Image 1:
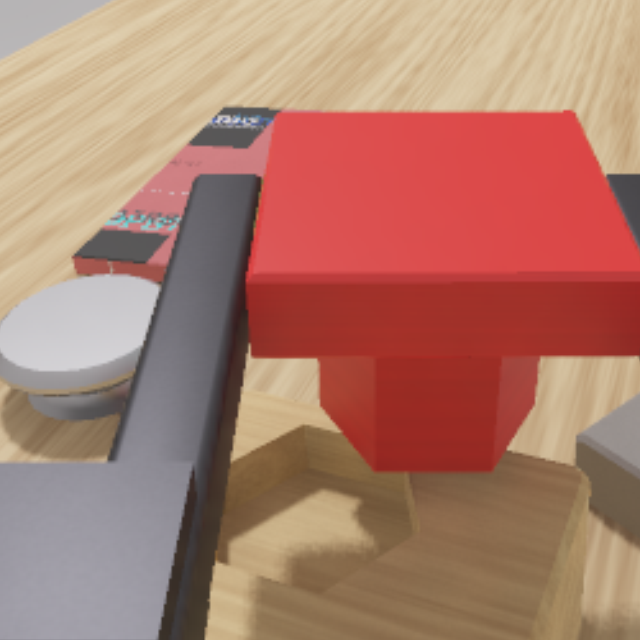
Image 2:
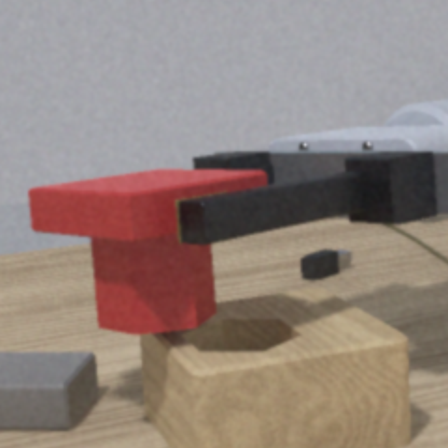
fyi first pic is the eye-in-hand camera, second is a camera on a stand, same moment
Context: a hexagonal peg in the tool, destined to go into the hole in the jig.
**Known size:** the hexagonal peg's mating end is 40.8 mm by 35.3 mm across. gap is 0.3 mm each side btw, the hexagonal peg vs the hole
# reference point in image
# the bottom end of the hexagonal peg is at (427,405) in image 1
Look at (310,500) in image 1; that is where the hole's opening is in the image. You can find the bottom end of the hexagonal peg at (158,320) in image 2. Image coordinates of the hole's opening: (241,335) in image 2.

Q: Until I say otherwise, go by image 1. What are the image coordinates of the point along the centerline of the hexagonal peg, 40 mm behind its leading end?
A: (434,222)
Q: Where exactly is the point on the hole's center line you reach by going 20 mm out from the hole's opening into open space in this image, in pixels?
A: (299,412)
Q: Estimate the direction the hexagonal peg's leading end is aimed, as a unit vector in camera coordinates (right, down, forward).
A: [0.01, 0.86, 0.51]
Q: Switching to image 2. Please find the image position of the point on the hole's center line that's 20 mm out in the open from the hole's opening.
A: (238,277)
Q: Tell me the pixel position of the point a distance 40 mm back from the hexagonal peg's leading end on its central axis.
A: (148,203)
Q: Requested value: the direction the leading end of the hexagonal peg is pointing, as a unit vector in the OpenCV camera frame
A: [0.08, 0.99, 0.08]
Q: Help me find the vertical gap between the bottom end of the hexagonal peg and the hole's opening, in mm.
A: 5.5 mm
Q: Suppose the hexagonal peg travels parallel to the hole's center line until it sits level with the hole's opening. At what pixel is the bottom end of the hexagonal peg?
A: (159,336)
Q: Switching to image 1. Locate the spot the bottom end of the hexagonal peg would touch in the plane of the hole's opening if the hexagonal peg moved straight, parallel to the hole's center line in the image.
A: (428,427)
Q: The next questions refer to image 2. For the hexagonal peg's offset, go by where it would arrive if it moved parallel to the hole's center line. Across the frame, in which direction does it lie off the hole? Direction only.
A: left
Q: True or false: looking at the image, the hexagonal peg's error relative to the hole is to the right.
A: False
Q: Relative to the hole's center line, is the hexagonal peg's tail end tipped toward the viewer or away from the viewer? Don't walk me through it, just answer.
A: away
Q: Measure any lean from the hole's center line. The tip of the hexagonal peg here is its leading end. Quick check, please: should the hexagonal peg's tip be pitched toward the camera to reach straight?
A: No
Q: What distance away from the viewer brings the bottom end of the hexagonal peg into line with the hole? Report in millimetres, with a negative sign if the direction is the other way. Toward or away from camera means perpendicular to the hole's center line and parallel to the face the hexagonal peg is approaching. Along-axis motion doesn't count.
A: -5.5
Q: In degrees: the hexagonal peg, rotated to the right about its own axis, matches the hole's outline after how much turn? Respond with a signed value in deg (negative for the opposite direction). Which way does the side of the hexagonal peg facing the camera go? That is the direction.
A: -24
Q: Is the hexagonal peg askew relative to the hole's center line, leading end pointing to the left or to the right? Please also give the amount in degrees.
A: right, 1°
